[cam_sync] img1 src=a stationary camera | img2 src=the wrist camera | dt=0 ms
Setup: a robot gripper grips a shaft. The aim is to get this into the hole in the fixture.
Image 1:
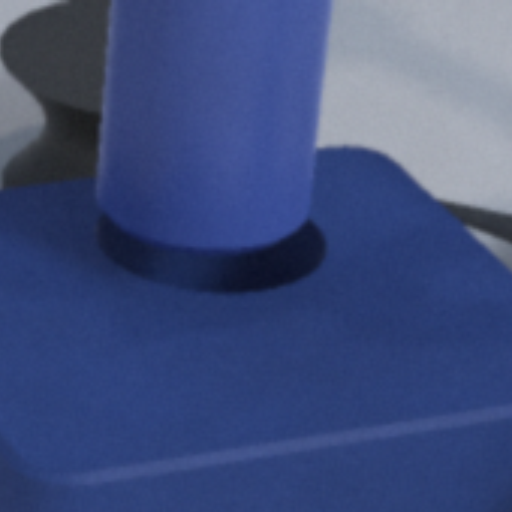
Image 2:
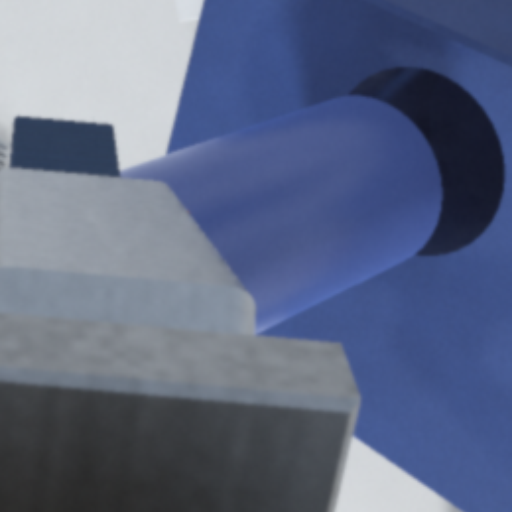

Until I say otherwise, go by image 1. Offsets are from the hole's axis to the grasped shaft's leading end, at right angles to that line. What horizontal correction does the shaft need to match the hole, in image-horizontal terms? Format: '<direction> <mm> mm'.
right 2 mm

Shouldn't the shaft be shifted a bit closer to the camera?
No

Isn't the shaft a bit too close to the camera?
Yes
